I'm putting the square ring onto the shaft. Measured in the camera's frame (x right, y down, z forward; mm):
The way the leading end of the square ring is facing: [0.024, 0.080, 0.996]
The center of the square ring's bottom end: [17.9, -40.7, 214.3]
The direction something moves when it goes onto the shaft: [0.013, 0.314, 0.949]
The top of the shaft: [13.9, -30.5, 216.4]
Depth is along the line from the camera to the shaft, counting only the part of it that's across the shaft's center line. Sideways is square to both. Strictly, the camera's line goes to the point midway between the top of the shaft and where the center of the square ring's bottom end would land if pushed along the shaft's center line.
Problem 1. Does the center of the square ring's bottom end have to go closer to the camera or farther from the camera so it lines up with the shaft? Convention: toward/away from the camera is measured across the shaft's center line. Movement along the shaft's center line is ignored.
closer
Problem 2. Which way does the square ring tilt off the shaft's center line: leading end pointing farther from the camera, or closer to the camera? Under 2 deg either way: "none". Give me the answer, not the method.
farther
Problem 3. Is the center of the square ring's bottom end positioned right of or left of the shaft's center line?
right
